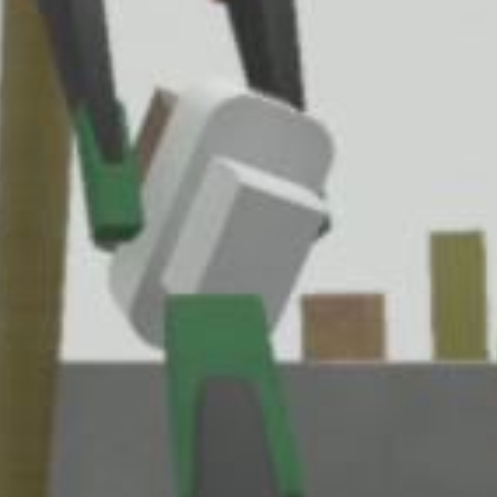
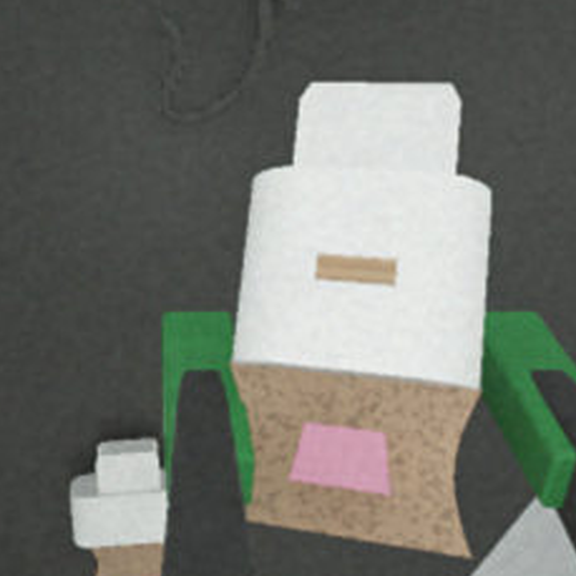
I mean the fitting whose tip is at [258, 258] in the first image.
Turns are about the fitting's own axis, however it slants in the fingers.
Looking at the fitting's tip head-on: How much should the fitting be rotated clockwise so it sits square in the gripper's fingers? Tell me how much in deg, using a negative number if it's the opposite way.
-16

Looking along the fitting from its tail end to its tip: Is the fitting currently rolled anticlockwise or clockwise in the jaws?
Anticlockwise

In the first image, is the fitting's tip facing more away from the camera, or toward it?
Toward
